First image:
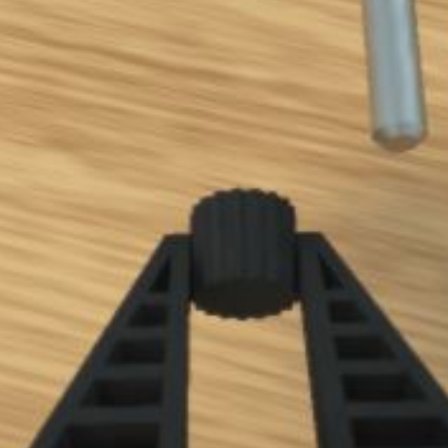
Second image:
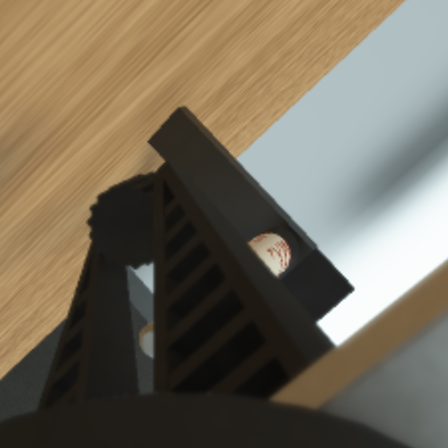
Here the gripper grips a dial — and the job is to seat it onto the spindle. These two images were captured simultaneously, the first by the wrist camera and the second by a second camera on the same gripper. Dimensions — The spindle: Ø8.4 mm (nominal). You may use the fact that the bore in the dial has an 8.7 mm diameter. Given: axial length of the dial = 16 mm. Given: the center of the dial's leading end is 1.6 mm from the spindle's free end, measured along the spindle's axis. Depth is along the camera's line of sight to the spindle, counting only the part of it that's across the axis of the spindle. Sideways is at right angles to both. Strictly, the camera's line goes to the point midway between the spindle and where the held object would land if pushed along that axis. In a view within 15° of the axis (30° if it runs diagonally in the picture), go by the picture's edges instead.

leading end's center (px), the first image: (243, 213)
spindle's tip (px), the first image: (400, 144)
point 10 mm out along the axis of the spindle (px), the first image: (406, 205)
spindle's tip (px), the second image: (152, 343)
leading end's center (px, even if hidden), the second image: (154, 211)
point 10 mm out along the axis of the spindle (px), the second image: (134, 357)
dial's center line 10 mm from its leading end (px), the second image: (137, 221)
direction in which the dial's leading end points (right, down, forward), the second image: [0.38, -0.22, 0.90]
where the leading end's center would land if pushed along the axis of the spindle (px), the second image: (157, 210)
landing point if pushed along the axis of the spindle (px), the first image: (242, 205)

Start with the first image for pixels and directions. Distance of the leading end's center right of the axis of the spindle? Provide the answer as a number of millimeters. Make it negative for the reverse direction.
-25

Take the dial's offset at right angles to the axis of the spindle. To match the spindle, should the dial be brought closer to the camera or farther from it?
Closer

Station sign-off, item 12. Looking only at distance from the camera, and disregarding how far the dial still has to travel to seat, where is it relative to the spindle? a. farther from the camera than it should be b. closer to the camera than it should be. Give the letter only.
a

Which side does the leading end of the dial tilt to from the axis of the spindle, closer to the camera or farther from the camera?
farther

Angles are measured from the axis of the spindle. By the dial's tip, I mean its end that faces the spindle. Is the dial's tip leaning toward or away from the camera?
It's leaning away from the camera.
